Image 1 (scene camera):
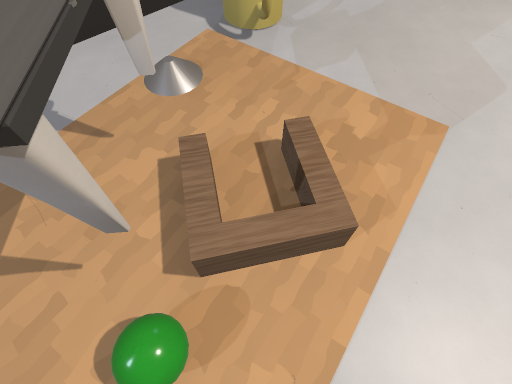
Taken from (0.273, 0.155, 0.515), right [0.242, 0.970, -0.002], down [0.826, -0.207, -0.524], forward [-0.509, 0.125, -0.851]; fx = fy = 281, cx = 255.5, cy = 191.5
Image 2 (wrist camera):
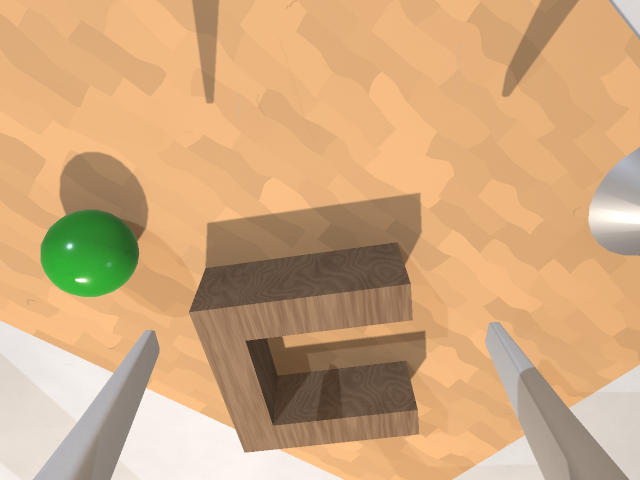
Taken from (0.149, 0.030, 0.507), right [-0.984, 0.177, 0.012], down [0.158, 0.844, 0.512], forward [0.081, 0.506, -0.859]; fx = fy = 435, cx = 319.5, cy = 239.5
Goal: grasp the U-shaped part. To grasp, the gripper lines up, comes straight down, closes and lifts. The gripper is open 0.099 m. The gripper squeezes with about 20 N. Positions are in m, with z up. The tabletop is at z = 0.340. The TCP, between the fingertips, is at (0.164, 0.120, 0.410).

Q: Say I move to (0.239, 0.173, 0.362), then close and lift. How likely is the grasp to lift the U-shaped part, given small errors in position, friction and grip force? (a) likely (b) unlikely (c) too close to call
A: a

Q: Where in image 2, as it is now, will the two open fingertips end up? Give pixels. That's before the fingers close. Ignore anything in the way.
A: (77, 373) and (288, 368)
